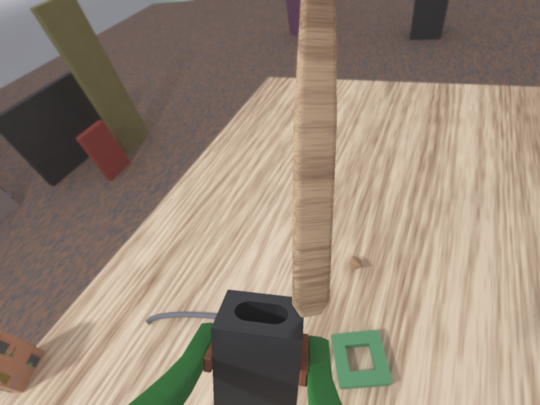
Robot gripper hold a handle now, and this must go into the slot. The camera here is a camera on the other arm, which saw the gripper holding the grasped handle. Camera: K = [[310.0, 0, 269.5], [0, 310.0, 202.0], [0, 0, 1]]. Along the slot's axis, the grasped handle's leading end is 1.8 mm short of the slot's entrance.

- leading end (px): (310, 313)
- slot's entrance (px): (261, 312)
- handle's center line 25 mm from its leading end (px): (312, 232)
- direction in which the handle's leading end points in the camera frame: [0.01, 0.96, 0.27]
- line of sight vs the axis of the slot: 50°
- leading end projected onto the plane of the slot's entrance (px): (310, 318)
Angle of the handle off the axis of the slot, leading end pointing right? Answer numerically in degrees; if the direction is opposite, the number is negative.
3
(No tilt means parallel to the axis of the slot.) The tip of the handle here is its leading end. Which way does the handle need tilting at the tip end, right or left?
Left
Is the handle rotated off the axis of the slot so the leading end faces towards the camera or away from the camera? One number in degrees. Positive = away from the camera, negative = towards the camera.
-5
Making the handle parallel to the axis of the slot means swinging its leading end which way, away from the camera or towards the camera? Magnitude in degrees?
5° away
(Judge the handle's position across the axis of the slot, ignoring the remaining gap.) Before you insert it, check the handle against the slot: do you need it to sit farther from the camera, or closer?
Farther
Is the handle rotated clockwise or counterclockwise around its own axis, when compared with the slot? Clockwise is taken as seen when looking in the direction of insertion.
counterclockwise
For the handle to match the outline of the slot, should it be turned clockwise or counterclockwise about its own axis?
clockwise
